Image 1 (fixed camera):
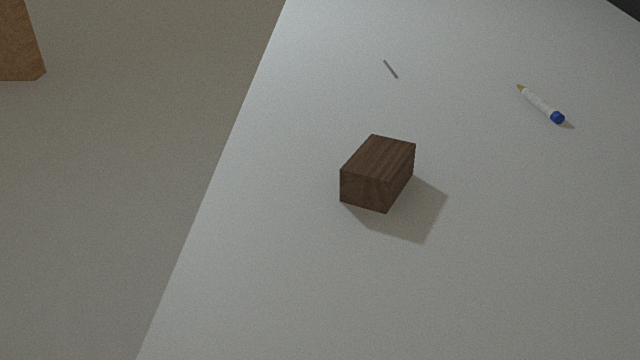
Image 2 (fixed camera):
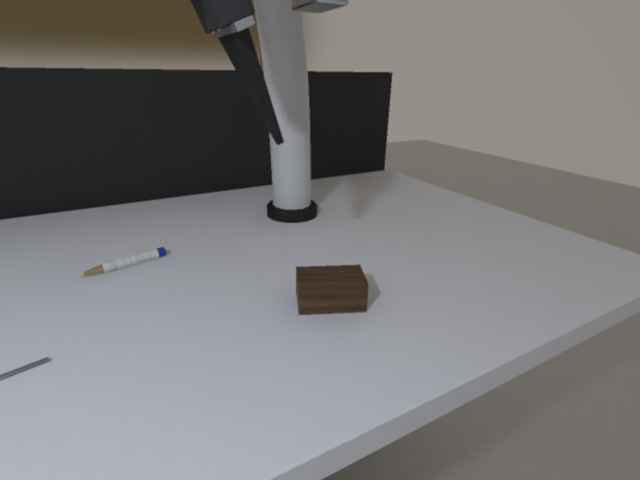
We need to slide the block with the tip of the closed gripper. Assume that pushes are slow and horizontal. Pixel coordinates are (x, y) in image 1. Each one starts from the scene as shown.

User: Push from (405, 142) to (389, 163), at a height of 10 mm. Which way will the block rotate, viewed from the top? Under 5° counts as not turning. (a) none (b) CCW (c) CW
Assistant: a

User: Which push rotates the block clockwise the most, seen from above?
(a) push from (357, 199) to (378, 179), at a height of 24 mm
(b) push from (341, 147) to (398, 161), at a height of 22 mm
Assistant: (b)

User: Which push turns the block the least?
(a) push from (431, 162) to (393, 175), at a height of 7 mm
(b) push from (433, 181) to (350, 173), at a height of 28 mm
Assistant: (a)
